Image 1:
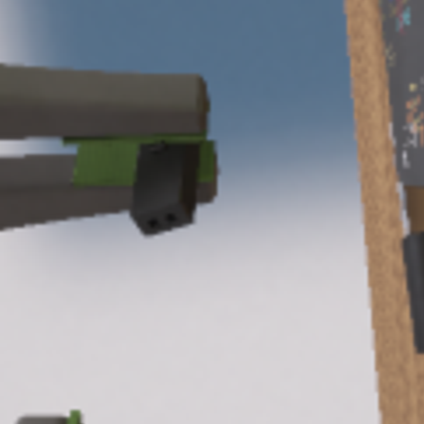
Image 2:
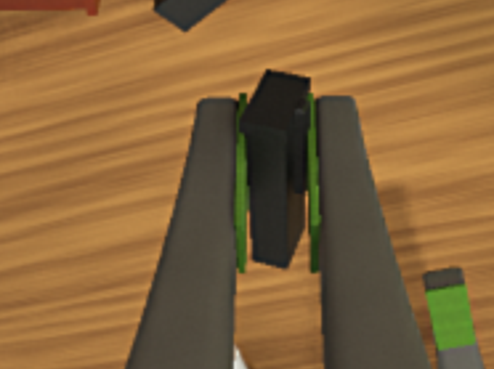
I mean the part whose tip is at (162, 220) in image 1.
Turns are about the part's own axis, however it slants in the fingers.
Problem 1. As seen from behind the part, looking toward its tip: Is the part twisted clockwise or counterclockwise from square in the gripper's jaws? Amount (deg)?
clockwise, 19°
